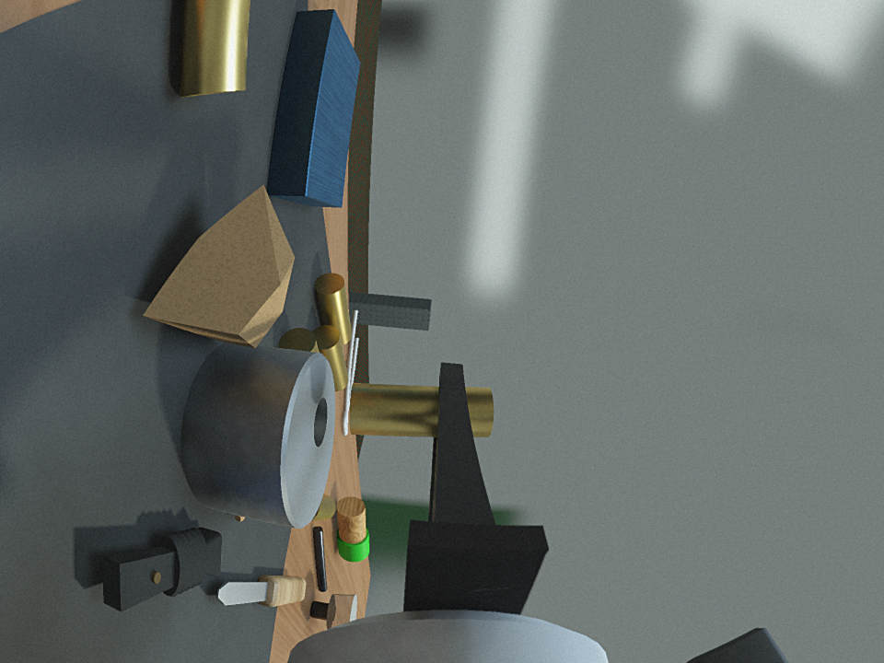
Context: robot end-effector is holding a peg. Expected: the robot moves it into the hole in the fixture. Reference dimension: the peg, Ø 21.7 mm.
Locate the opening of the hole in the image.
(320, 422)
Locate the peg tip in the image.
(352, 408)
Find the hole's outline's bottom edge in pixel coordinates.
(318, 447)
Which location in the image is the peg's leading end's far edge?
(354, 409)
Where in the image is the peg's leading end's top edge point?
(353, 383)
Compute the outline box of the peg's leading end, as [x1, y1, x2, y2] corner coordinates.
[349, 383, 355, 434]
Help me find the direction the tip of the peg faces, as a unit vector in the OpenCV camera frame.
[-0.99, -0.04, -0.11]
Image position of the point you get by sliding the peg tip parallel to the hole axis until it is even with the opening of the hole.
(320, 404)
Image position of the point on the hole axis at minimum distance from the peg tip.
(352, 426)
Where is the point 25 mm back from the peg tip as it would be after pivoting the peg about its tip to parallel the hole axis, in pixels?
(411, 415)
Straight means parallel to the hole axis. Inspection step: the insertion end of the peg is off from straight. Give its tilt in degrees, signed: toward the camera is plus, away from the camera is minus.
4°
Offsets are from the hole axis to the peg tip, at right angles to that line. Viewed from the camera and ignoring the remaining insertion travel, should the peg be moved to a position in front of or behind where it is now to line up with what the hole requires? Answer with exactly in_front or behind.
behind
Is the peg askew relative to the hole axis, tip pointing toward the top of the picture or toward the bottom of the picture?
down
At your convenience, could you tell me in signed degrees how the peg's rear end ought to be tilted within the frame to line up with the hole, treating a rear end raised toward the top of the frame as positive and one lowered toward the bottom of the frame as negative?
-4°
